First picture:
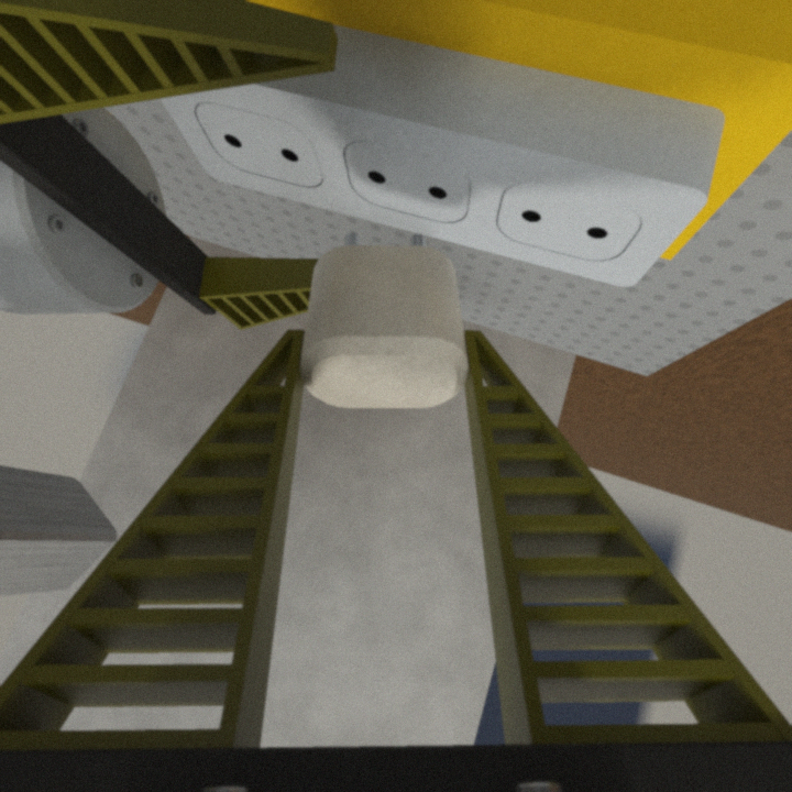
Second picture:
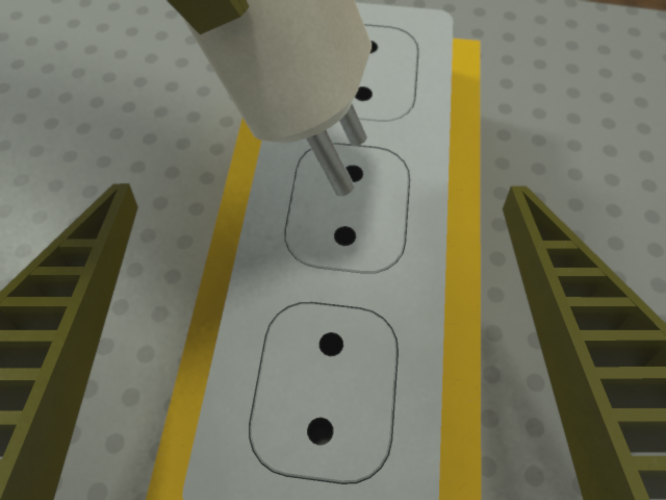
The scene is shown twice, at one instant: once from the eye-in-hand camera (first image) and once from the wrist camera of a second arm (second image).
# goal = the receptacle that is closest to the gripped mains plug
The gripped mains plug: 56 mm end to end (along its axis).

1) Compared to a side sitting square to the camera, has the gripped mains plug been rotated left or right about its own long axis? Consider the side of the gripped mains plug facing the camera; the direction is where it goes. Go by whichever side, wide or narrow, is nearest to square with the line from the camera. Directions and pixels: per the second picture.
Left
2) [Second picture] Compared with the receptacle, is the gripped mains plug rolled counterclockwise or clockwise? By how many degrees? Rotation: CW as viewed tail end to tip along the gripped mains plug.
0 degrees
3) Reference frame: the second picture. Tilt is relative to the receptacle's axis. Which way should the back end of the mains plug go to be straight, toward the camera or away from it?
Toward the camera, by 22°.
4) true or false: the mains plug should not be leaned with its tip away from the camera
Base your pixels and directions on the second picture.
false
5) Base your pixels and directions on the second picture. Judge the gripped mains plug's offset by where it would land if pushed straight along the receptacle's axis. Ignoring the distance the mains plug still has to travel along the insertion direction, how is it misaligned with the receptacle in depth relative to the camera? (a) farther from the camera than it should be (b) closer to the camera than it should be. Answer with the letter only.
b
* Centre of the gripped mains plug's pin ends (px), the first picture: [384, 238]
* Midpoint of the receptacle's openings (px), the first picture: [406, 185]
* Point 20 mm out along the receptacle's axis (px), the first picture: [385, 243]
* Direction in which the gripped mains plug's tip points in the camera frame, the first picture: [-0.01, -0.76, 0.65]
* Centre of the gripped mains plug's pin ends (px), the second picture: [353, 165]
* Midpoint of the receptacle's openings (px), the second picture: [349, 203]
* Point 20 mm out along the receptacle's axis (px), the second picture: [351, 157]
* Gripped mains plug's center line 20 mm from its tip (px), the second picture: [315, 87]
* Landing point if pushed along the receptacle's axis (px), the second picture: [350, 206]
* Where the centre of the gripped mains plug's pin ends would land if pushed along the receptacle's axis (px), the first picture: [404, 185]
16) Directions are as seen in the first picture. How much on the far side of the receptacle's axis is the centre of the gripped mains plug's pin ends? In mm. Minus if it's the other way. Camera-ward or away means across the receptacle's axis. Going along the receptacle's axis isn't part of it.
1
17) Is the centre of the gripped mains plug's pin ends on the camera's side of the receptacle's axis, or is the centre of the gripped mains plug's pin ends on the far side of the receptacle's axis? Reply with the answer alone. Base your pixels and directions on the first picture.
Far side
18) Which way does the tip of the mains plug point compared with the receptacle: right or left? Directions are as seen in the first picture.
Left
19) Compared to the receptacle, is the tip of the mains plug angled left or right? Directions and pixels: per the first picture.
Left.
